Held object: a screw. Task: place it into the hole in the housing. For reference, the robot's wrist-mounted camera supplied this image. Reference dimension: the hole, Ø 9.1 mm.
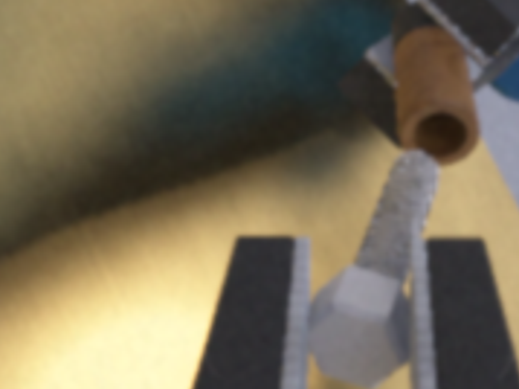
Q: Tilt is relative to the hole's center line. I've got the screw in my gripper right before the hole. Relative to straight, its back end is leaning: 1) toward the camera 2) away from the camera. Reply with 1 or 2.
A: 1
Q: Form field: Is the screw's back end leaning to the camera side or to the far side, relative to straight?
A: The back end leans 5° to the camera side.
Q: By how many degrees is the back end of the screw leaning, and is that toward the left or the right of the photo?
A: 15°, toward the left.
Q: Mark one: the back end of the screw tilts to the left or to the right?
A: left
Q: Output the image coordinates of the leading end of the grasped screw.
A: (416, 171)
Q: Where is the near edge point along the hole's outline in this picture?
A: (437, 112)
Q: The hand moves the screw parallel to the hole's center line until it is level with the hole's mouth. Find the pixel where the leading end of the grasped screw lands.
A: (413, 142)
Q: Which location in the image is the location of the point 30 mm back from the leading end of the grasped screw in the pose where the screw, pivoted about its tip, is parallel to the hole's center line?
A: (431, 315)
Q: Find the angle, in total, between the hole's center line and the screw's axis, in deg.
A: 16°
